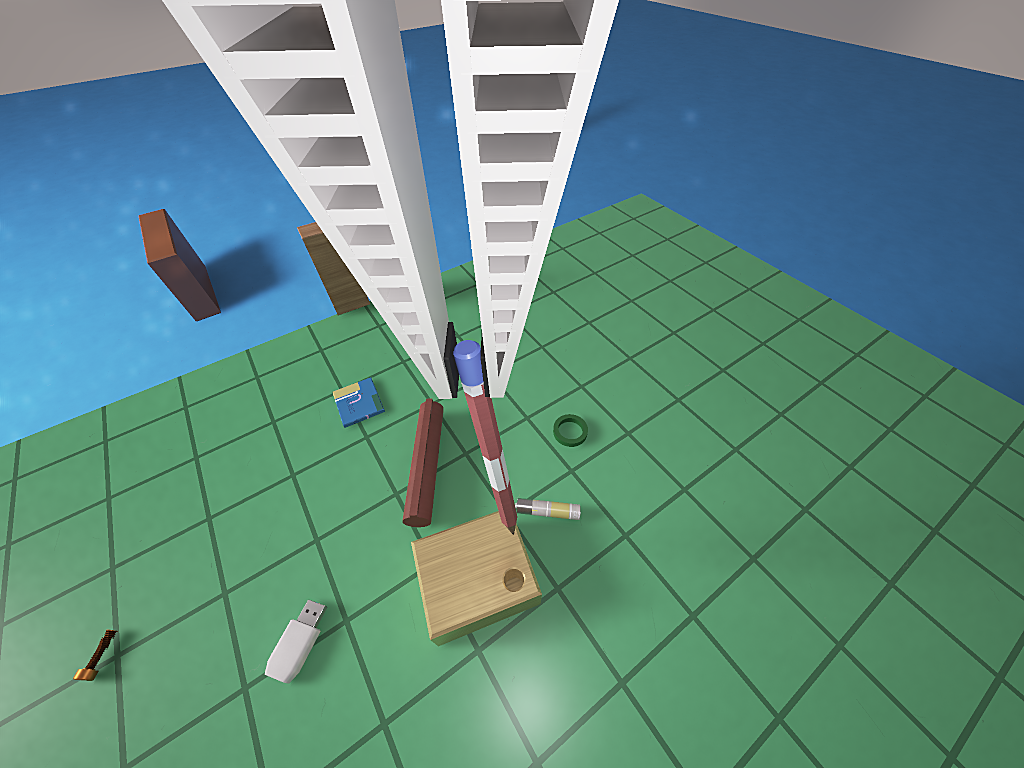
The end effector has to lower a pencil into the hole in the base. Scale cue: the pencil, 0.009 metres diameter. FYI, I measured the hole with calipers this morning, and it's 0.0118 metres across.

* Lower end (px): (513, 534)
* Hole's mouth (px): (513, 579)
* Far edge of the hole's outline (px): (513, 568)
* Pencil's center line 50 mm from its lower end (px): (502, 492)
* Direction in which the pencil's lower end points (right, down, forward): [0.09, 0.68, 0.73]
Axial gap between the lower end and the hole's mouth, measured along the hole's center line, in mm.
Hard to tell from nearly end-on: probably 13 to 40 mm. A look from the side would settle it.
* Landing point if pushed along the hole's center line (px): (513, 543)
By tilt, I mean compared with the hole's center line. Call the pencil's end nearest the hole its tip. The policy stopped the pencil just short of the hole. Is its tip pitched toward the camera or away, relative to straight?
Its tip is pitched toward the camera.
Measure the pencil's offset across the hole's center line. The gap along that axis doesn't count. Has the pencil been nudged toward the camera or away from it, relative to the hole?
Away from it
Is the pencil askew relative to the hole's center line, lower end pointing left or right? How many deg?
Right, 4 deg
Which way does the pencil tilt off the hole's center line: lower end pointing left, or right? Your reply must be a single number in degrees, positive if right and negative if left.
+4
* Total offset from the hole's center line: 20.0 mm
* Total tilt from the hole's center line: 6 deg
